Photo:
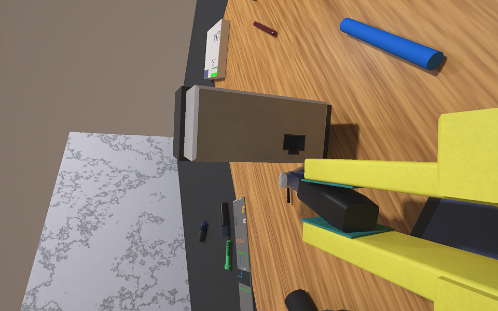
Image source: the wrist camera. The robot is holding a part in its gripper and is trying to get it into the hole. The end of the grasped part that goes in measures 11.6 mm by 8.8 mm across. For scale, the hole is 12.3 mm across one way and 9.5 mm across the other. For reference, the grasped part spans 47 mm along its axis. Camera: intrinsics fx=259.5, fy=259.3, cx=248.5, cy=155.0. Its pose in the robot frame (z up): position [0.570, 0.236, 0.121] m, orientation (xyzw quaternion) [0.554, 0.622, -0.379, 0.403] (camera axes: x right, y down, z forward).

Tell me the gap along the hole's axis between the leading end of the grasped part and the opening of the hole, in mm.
10.5
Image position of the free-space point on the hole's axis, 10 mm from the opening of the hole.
(305, 143)
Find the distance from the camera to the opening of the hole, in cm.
14.1 cm
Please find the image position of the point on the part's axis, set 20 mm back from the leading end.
(318, 191)
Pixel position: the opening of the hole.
(294, 142)
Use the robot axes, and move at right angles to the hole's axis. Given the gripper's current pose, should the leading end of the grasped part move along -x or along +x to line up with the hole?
-x
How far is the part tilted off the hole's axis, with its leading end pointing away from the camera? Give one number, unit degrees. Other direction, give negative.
+6
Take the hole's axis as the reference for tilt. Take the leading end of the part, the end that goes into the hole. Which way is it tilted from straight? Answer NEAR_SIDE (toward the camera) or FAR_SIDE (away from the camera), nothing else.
FAR_SIDE
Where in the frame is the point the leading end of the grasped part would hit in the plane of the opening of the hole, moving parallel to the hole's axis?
(287, 174)
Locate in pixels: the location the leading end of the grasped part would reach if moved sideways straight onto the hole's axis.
(305, 143)
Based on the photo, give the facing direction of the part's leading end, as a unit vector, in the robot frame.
[-0.11, -0.99, -0.12]
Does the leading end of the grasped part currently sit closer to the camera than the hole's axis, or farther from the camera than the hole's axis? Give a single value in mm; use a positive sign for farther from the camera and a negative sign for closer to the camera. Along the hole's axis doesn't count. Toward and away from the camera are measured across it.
-0.4
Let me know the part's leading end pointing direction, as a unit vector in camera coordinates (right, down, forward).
[-0.26, -0.20, 0.94]
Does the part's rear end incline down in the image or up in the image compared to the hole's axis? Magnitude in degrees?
7 degrees down
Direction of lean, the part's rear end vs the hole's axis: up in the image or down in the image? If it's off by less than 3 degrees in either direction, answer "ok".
Down
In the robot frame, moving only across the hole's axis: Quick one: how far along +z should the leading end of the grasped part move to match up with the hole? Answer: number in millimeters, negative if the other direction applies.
-3.1
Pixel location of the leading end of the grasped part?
(297, 177)
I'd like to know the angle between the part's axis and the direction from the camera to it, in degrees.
31
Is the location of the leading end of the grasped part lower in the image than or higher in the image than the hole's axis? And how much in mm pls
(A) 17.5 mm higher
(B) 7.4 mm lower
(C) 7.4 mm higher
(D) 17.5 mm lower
D
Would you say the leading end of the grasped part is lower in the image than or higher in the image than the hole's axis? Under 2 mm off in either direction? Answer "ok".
Lower
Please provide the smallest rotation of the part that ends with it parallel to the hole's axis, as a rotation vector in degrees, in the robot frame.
[-7, 0, 6]
